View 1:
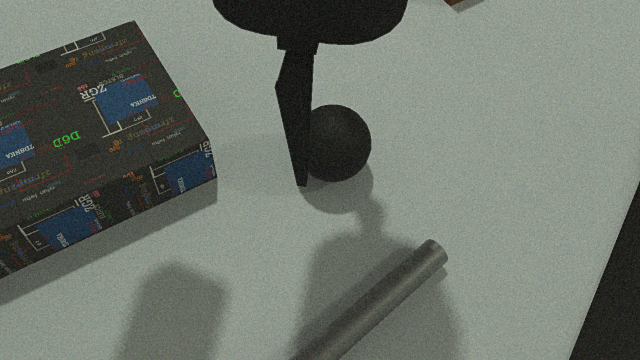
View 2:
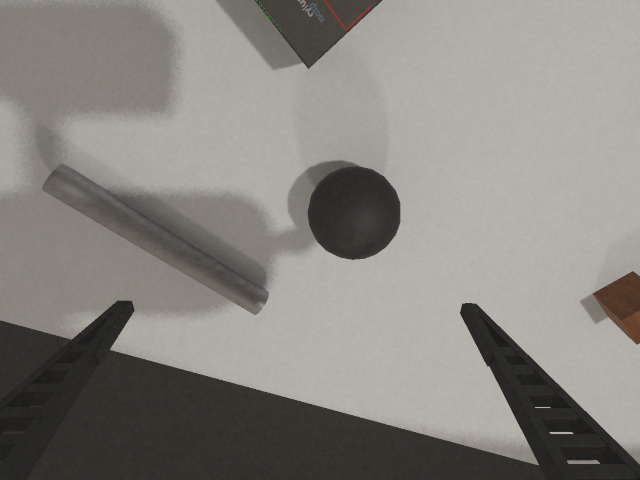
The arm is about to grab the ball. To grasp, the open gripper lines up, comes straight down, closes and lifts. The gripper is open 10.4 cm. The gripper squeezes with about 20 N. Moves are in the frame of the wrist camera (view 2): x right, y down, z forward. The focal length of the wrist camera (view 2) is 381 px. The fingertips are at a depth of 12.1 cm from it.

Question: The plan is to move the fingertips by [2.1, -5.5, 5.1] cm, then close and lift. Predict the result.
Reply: The fingers miss it, and close on air.

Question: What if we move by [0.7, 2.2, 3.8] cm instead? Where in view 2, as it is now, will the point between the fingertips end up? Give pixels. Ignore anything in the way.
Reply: [321, 343]

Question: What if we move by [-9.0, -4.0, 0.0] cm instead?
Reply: [15, 179]
